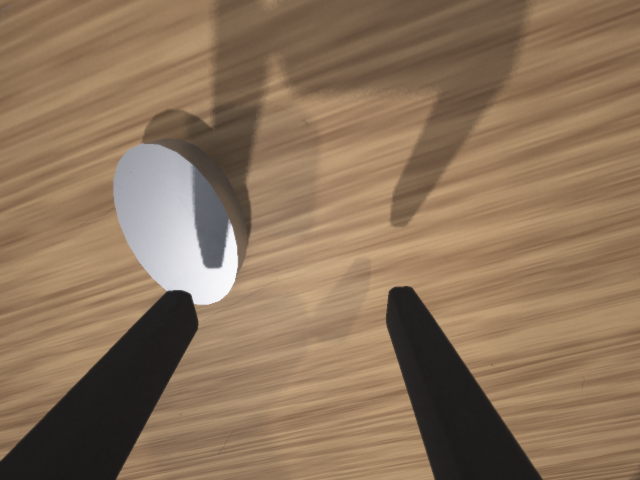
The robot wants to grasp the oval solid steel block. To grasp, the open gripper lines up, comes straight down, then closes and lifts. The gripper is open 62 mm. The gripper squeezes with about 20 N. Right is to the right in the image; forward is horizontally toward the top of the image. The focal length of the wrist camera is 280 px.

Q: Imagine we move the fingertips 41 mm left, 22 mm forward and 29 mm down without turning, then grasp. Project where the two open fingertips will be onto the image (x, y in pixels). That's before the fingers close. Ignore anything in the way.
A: [105, 214] and [267, 211]

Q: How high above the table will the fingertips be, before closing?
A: 6 mm

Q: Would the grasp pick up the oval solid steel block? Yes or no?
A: Yes
